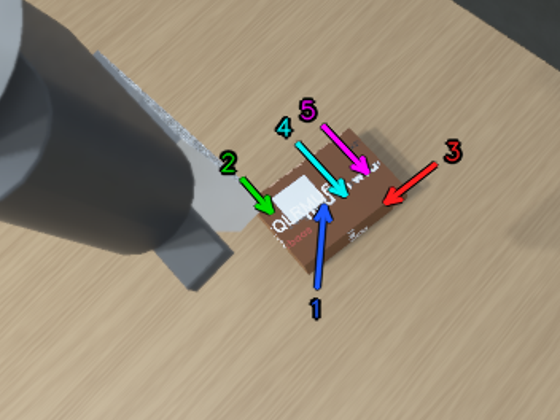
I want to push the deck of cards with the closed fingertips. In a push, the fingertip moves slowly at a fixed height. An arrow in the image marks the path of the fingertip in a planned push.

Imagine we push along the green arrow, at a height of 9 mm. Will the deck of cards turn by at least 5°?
Yes
